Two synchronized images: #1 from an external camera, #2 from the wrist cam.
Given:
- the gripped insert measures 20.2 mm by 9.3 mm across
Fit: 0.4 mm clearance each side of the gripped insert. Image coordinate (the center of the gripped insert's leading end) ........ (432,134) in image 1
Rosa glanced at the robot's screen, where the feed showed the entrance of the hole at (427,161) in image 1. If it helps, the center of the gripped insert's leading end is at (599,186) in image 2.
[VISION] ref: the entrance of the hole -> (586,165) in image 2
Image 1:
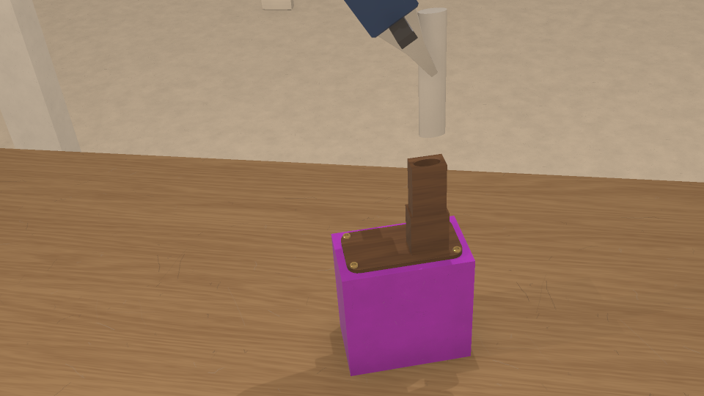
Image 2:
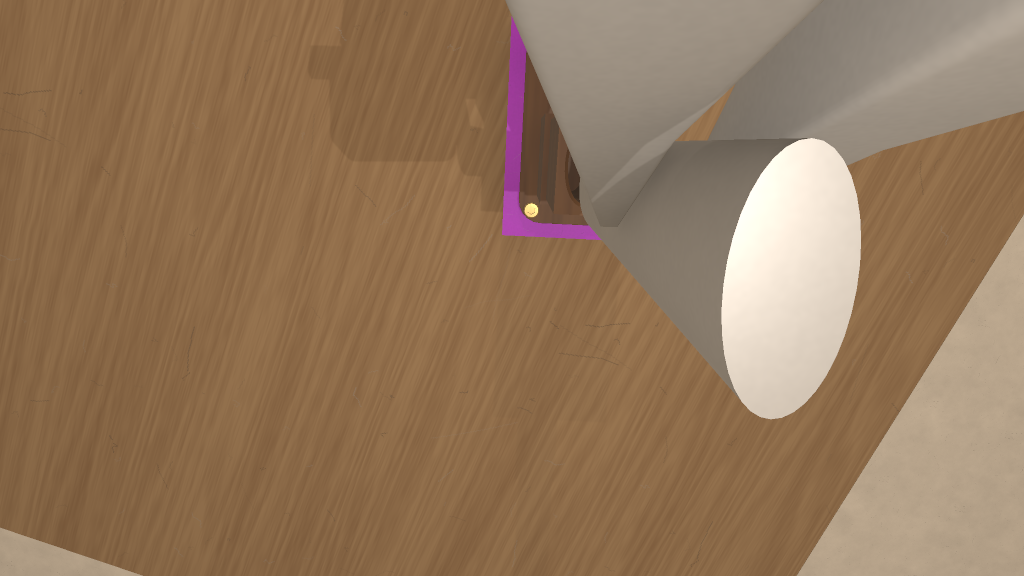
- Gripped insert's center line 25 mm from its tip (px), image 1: (432,104)
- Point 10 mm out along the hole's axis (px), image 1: (427,150)
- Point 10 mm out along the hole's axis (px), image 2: (591,167)
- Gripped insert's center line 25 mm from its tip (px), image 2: (617,196)
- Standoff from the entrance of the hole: 23.5 mm
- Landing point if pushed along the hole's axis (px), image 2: (587,180)
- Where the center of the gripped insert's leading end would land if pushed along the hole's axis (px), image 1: (432,160)
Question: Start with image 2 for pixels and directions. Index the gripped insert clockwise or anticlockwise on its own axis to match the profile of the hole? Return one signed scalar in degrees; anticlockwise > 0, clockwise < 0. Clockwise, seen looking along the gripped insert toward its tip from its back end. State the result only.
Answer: -1
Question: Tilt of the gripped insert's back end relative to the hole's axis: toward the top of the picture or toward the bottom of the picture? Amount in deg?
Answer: 0°
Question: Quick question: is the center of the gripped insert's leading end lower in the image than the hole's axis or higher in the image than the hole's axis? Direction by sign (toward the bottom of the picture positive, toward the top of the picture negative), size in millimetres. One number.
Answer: 4.0
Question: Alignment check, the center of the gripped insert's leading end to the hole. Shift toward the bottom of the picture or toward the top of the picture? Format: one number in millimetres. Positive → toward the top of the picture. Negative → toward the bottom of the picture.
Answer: 4.0
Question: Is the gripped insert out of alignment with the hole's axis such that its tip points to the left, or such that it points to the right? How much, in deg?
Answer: 0°
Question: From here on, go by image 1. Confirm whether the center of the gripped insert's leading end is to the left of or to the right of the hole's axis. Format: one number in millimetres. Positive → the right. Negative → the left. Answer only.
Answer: 3.8
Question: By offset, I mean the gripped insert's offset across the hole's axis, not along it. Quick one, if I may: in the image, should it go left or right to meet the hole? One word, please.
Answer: left
